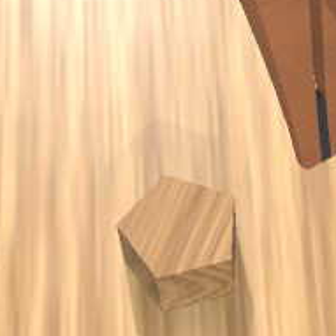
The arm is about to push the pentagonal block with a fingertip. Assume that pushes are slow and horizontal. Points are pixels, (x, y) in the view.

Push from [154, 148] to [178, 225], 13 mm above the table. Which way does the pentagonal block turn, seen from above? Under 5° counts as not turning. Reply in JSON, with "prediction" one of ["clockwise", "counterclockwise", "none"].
{"prediction": "none"}
